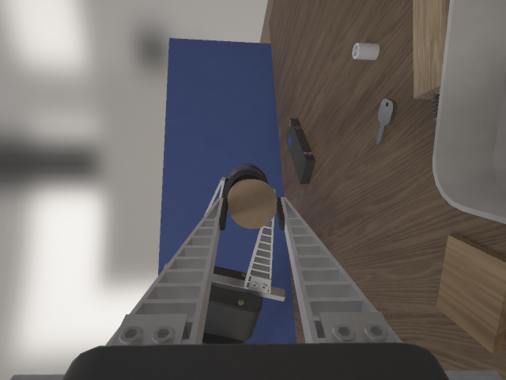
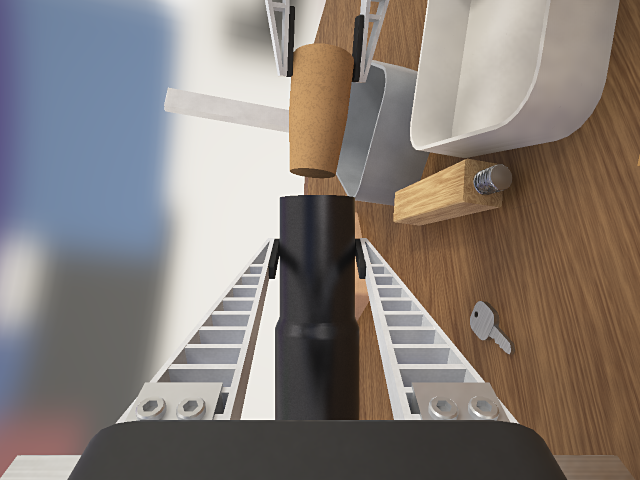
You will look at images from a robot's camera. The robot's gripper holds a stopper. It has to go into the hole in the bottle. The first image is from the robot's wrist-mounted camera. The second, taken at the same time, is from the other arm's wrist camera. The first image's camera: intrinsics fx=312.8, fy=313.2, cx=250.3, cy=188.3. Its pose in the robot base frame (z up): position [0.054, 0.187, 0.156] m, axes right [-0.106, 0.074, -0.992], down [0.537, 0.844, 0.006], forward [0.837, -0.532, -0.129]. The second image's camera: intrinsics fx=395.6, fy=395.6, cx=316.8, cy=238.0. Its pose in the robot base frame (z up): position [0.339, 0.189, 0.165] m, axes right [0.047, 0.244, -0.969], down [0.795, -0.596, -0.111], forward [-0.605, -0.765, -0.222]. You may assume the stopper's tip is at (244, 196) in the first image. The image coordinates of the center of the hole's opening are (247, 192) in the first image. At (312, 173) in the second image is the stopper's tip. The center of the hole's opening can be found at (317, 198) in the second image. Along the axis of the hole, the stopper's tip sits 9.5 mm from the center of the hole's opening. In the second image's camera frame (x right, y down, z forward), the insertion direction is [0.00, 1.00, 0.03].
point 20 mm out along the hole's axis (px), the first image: (247, 196)
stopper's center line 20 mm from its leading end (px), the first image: (247, 199)
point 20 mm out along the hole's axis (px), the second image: (317, 147)
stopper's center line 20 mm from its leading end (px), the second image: (317, 123)
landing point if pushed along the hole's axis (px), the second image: (312, 197)
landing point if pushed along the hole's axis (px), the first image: (244, 194)
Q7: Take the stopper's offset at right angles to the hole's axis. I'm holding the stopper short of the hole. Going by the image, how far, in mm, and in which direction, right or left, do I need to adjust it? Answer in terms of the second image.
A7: 1.8 mm, right
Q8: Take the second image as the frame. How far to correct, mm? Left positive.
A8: -1.8 mm
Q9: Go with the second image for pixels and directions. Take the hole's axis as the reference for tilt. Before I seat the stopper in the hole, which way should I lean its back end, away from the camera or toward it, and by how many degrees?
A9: Toward the camera, by 4 degrees.
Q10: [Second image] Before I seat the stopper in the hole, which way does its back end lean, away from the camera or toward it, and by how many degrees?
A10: Away from the camera, by 4 degrees.
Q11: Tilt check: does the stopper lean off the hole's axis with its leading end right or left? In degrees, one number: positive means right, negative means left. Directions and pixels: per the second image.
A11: -5
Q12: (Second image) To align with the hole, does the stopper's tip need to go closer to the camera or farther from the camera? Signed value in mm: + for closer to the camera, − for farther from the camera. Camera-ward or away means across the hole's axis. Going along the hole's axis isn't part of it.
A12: -2.0
